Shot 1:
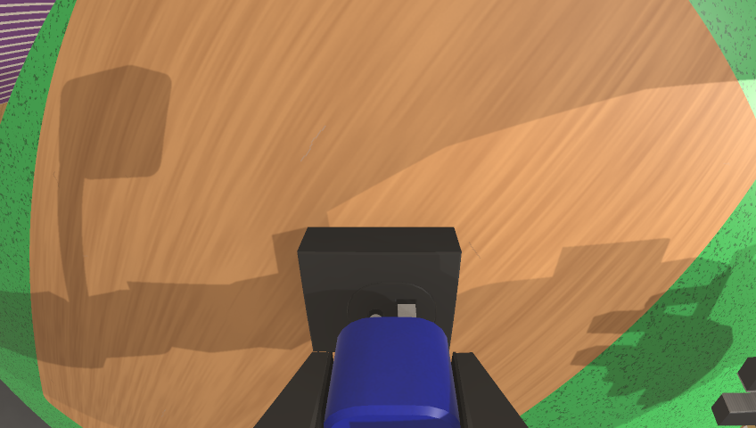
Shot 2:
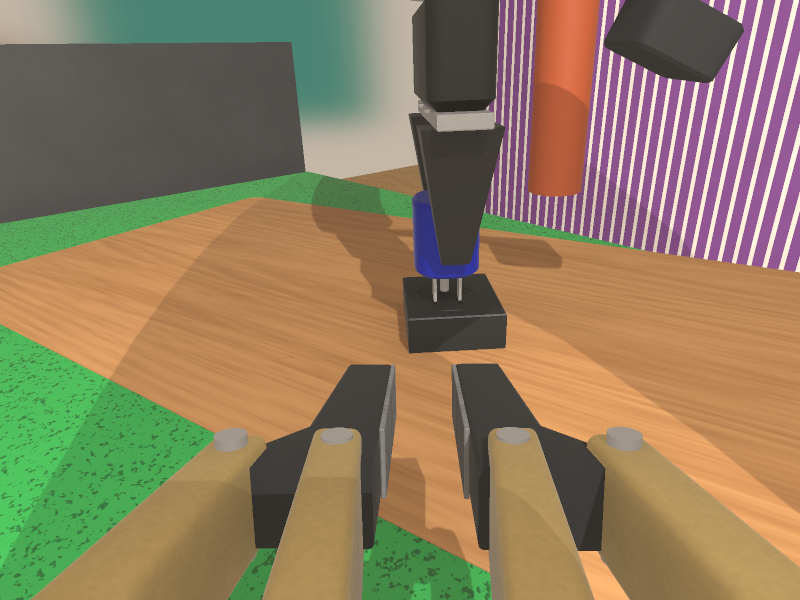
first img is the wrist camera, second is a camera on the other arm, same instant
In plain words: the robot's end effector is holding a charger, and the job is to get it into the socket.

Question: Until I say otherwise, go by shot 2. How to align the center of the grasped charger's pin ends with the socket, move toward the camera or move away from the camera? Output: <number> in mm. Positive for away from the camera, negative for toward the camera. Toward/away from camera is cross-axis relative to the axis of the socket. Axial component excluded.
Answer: 0.1
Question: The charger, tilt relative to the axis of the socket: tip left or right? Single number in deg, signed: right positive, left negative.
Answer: 0
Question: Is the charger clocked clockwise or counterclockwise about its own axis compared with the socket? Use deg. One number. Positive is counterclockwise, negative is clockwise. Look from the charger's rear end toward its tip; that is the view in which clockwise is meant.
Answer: 0
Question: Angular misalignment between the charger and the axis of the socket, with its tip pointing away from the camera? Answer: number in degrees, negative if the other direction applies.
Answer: 0
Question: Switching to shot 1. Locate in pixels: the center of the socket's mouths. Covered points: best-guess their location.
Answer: x=391, y=315
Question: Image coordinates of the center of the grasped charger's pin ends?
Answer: x=392, y=318
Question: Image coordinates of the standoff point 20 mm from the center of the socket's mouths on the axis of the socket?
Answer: x=391, y=354
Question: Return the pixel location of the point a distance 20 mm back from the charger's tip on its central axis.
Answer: x=392, y=357
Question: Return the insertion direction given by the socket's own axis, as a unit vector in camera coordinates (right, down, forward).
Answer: [0.04, -0.43, 0.90]
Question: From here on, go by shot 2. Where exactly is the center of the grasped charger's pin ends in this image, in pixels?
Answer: x=445, y=295
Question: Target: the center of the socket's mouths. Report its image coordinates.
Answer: x=445, y=297
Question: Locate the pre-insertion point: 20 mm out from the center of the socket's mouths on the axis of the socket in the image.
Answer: x=445, y=261
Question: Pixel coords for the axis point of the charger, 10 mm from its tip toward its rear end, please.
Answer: x=445, y=277
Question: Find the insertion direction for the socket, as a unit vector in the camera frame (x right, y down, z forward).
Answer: [0.04, 0.91, 0.41]
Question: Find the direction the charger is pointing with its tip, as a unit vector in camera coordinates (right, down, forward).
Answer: [0.04, 0.91, 0.42]
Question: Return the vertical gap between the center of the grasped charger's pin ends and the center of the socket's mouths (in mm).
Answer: 1.5 mm
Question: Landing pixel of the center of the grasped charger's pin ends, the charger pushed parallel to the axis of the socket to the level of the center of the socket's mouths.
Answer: x=445, y=297
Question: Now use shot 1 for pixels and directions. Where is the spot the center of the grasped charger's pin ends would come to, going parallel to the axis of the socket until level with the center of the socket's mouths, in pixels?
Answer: x=392, y=315
